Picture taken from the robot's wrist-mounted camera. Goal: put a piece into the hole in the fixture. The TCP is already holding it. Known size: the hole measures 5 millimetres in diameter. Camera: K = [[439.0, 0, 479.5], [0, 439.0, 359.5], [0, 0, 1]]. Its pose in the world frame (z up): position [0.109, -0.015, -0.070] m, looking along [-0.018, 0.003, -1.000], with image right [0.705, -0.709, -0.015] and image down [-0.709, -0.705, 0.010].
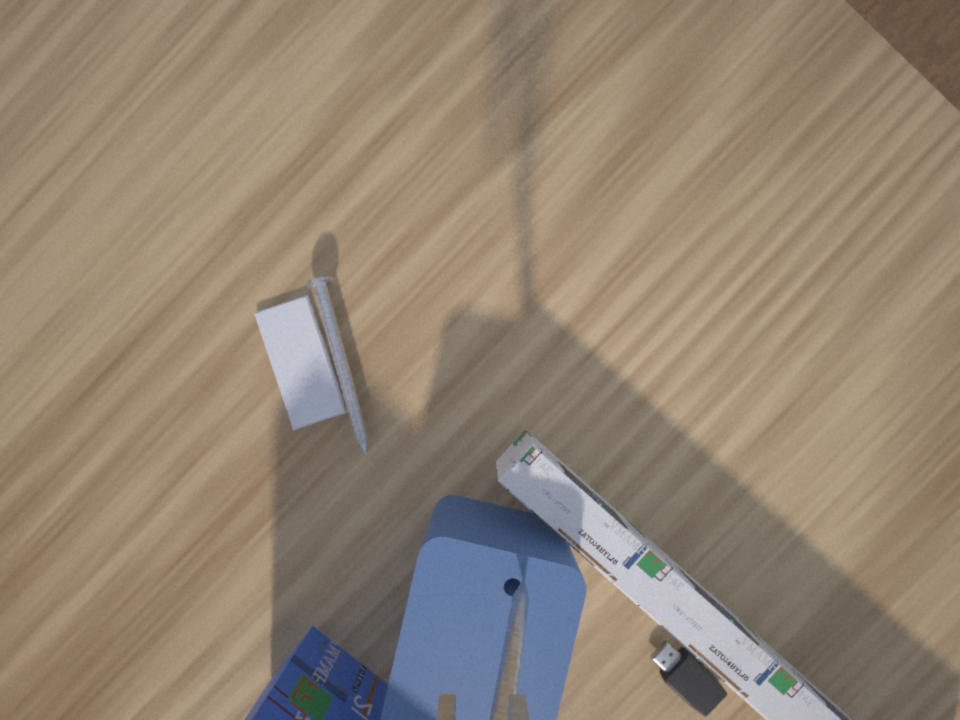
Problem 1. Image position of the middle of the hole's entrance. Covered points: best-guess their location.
x=512, y=587

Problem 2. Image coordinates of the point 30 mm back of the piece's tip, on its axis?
x=506, y=684

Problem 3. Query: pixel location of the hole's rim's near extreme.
x=511, y=578

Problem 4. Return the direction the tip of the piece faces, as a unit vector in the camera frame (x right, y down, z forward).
[0.21, -0.23, 0.95]

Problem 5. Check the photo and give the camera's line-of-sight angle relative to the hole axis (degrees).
28 deg

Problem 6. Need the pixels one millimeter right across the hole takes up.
3.7

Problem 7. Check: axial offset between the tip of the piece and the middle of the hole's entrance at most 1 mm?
Yes

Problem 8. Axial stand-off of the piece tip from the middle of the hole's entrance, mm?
0.2 mm

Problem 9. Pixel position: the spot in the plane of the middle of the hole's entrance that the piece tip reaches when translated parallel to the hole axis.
x=523, y=580

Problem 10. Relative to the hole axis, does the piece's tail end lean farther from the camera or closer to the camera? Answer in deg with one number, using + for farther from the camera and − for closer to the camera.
11

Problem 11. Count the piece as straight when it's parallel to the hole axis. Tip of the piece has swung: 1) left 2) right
2

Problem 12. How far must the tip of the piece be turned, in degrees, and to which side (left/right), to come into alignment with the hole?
13 degrees, left

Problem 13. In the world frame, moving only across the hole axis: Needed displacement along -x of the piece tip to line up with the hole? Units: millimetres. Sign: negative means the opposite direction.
3.4

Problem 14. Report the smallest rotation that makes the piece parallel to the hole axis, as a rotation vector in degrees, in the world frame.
[-1, 17, 0]

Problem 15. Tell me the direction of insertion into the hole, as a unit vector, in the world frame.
[0.00, 0.00, -1.00]

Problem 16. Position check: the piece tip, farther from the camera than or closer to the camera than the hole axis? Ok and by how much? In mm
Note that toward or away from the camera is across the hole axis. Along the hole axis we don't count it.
Closer, 1.5 mm

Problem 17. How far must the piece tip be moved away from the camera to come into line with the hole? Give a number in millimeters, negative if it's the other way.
1.5

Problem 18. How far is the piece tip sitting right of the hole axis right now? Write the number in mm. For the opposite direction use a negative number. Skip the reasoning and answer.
3.2

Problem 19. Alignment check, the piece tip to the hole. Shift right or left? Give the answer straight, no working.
Left
